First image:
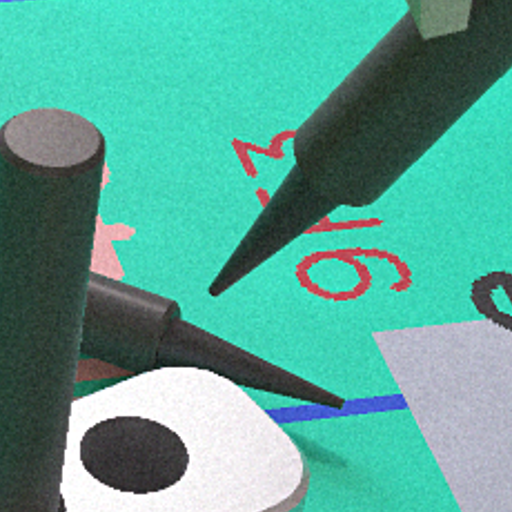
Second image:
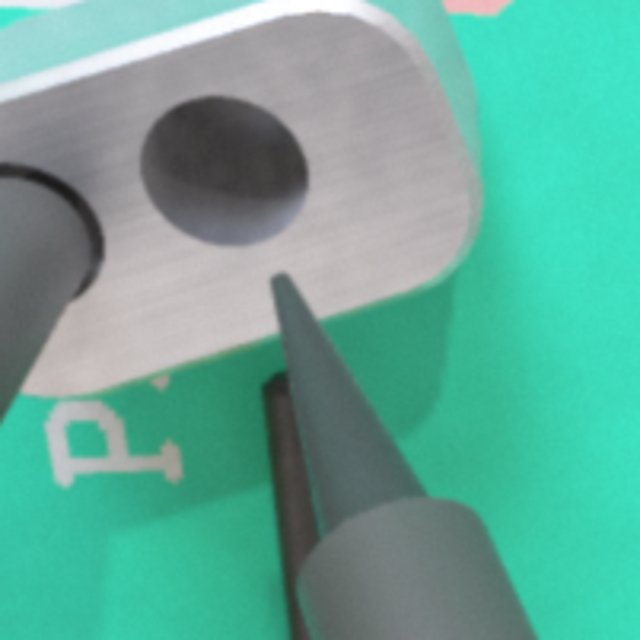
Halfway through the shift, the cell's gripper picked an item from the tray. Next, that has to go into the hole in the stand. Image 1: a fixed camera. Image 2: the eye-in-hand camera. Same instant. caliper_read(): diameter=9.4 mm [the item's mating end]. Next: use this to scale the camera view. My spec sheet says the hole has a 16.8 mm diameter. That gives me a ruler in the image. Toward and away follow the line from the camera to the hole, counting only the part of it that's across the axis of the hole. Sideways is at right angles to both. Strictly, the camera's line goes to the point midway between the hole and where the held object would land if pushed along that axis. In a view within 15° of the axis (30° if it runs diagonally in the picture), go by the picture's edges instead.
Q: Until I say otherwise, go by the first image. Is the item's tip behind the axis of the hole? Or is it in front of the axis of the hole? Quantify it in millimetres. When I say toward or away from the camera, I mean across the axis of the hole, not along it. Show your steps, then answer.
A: The first image: tip at (213, 291), hole at (133, 454)
The second image: tip at (280, 280), hole at (225, 173)
Let g be the gap along the axis, d the offset away from the first image's camera, and s the offset to the right in the first image
s ≈ 7.6 mm
In the first image it looks 25.1 mm out along the axis: 0.71 g + 0.7 d - 0.01 s = 25.1
In the second image it looks 7.0 mm out along the axis: 0.37 g - 0.93 d - 0.03 s = 7.0
Solving: g = 31.0 mm, d = 4.6 mm
So: 4.6 mm behind
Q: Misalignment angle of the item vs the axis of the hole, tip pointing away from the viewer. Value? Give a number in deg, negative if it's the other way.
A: 9
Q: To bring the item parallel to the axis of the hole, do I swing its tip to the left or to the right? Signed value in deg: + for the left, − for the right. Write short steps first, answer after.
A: Tip at (213, 291)
50 mm back along its center line: (408, 91)
If it were straight, that would be at (264, 6)
The difference has a component of 155.6 px to the right
At about 7.78 px/mm, that's 155.6 / 7.78 = 20.0 mm
Its rear end leans asin(20.0 / 50) = 24° that way, so its tip points to the left
So: -24
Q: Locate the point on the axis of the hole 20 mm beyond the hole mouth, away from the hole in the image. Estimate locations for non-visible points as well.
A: (149, 358)
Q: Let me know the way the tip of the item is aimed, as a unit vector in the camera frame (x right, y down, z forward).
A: [-0.38, 0.49, 0.79]
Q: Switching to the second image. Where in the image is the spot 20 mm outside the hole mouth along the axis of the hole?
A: (195, 246)
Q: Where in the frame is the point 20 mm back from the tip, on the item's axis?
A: (344, 438)
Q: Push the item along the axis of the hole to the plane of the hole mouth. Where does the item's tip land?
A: (311, 163)
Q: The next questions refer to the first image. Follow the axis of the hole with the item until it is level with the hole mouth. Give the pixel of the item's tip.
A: (186, 442)
